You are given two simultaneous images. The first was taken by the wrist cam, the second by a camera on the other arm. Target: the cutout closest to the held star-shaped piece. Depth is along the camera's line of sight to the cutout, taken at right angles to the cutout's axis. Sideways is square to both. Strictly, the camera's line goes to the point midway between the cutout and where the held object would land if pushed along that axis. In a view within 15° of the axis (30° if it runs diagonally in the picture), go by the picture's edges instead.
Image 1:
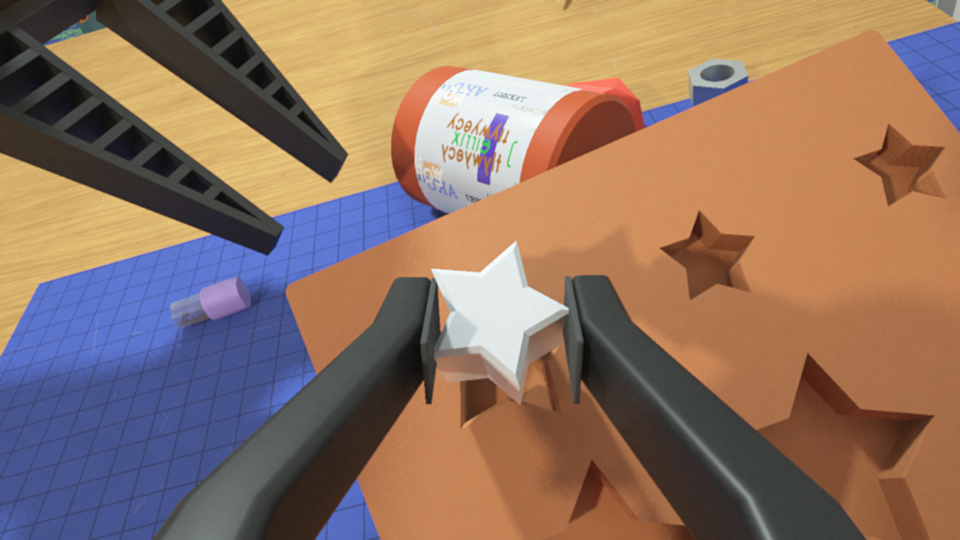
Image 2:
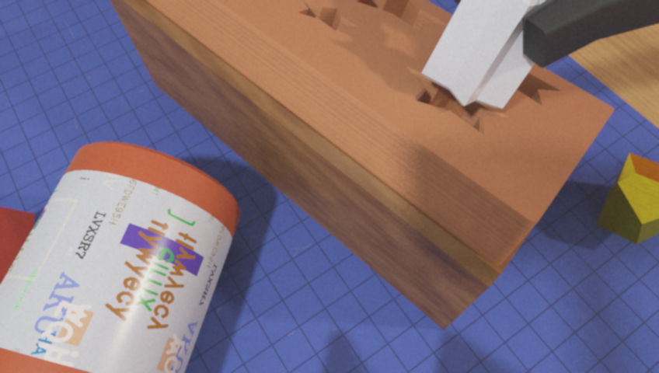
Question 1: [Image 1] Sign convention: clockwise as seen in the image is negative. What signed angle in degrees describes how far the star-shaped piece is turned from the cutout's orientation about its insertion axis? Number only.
-25
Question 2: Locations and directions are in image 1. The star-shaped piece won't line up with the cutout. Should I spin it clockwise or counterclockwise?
Spin it 25° counterclockwise.
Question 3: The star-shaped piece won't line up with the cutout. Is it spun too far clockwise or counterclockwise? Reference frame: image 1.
It's spun 25° too far clockwise.
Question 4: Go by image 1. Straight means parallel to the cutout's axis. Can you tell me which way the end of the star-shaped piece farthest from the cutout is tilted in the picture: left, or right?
Left
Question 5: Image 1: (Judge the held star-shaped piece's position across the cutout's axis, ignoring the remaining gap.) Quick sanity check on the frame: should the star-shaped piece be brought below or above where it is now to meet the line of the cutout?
Below
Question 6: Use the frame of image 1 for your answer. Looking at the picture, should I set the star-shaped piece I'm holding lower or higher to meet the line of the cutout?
lower
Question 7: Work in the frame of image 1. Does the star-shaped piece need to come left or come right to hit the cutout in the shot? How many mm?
Right, 1 mm
